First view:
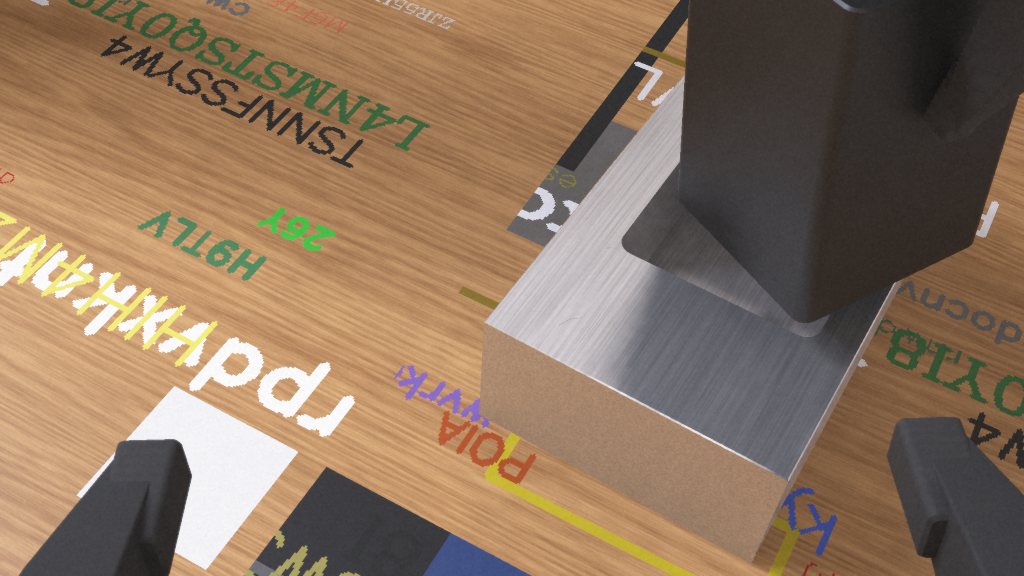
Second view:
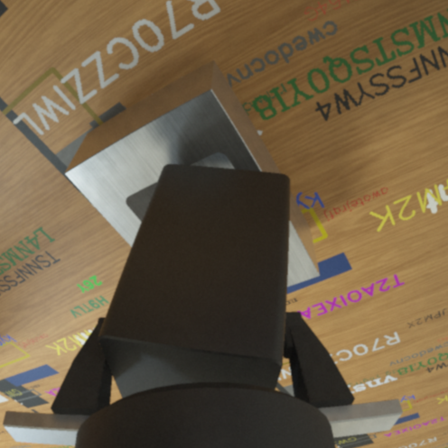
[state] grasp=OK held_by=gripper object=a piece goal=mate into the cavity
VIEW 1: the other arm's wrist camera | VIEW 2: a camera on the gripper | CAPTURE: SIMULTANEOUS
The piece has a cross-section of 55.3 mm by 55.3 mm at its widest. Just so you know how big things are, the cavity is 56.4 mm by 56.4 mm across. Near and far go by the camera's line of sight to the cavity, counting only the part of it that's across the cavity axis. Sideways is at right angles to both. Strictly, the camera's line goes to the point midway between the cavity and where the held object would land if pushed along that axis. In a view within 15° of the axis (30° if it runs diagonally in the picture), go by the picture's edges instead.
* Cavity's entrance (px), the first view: (757, 225)
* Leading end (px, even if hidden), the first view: (821, 218)
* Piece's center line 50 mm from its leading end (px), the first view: (849, 59)
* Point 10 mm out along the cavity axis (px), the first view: (765, 199)
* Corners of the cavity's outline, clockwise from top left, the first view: (708, 123), (893, 204), (814, 342), (615, 246)
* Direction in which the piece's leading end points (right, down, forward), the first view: [0.06, 0.67, 0.74]
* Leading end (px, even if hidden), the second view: (224, 215)
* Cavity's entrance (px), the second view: (200, 216)
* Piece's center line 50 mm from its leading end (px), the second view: (208, 301)
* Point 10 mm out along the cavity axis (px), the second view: (199, 229)
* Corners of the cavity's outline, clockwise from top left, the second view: (122, 199), (222, 149), (275, 234), (183, 270)
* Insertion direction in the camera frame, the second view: [0.07, -0.71, 0.70]
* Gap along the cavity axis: 1.03 cm
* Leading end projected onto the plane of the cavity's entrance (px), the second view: (225, 202)
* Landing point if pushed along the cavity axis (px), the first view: (811, 244)

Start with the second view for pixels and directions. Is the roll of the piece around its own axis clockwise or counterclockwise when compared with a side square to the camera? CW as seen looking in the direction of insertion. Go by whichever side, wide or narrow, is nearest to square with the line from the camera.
Counterclockwise

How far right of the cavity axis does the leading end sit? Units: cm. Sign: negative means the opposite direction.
+1.17

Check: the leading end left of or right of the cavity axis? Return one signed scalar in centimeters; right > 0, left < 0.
+1.17

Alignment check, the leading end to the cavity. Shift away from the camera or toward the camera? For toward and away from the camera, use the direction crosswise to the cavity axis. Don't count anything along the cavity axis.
Away

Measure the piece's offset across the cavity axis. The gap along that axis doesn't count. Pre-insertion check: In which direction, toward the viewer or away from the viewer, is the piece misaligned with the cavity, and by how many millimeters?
Toward the viewer, 9.5 mm

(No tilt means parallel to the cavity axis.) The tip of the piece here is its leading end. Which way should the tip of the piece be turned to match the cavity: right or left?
Left

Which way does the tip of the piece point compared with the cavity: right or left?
Right

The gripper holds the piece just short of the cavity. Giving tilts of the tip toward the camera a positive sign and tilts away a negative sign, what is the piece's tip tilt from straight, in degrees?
+4°

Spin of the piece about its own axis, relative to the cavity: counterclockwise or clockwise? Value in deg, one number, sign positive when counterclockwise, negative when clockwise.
-30

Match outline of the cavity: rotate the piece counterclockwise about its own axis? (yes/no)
Yes

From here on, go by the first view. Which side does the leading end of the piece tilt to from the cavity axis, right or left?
Right

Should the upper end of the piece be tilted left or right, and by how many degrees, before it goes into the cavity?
Right, 7 degrees
